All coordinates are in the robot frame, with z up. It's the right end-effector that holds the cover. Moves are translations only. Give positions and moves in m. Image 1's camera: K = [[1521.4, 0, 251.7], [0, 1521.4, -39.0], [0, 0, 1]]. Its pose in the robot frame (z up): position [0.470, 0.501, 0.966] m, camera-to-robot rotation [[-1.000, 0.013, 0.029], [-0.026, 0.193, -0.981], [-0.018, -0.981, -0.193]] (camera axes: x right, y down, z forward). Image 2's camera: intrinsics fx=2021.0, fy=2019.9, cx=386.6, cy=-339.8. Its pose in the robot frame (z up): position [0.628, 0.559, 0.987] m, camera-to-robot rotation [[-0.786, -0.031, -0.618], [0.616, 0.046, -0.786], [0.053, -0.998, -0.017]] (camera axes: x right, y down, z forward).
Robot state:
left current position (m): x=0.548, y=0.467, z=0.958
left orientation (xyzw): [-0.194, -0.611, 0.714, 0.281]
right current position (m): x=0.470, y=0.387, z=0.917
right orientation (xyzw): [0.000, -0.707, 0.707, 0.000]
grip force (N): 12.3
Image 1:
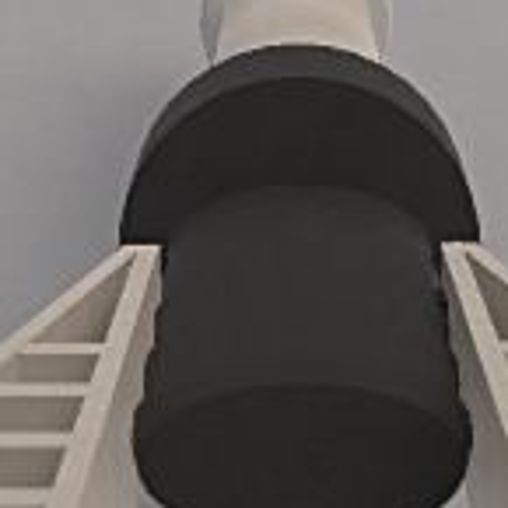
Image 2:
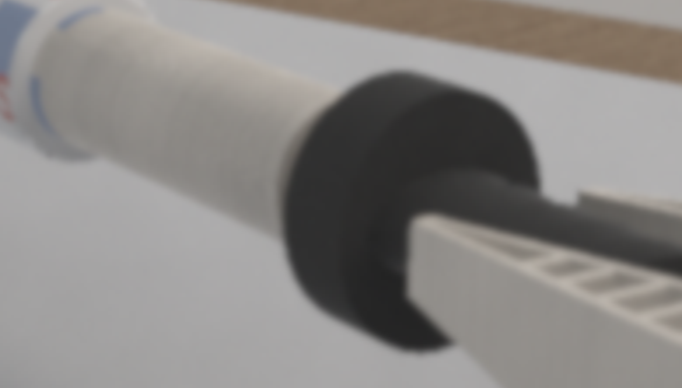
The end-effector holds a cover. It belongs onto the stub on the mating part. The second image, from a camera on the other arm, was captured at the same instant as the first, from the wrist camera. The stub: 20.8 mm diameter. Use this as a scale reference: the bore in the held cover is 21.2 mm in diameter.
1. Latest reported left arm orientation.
[-0.194, -0.611, 0.714, 0.281]
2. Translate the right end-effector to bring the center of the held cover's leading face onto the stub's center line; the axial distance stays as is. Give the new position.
x=0.470, y=0.387, z=0.917
